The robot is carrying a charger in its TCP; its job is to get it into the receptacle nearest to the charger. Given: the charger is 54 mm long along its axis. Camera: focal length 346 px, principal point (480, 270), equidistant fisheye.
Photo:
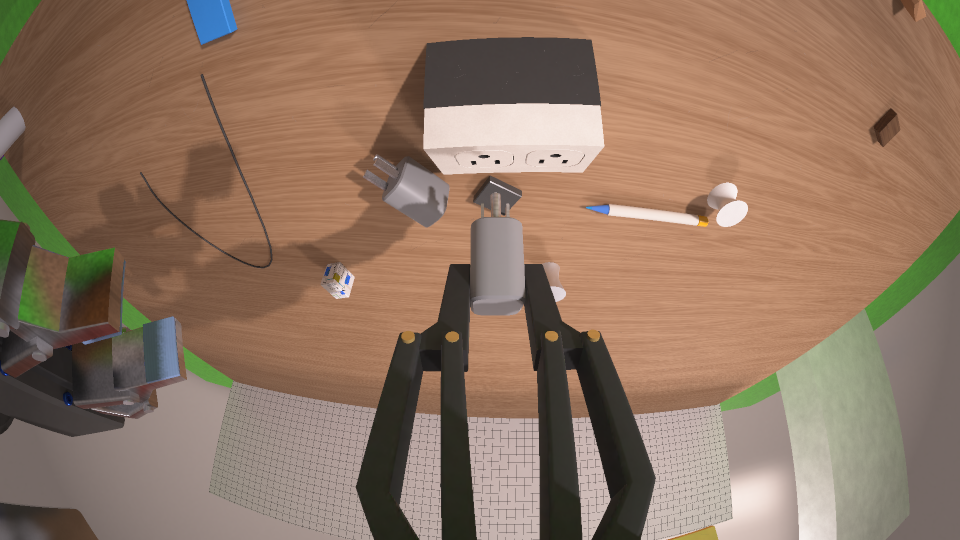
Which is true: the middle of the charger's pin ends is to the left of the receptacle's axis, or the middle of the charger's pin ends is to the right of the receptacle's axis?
right

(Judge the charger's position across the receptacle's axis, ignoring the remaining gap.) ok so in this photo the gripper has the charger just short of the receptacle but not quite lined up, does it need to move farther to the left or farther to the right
farther to the left

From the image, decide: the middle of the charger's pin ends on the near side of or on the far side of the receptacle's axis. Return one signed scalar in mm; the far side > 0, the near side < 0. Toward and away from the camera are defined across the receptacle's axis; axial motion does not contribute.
-7.7

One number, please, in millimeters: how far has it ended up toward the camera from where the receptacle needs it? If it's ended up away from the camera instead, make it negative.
+7.7 mm

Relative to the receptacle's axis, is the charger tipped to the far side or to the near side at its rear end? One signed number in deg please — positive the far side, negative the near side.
-21.4

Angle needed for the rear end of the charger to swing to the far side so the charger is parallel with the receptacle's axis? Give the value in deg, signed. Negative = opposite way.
+21.4

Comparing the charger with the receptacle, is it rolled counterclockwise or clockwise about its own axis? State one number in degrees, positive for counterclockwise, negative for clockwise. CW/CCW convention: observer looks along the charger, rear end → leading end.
-4.9

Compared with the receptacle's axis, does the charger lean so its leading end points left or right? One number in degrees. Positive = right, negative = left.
0.0

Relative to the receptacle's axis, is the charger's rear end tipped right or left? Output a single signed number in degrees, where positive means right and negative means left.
0.0
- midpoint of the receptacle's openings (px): (484, 159)
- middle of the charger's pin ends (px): (495, 201)
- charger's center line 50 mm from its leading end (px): (496, 299)
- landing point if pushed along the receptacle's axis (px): (494, 155)
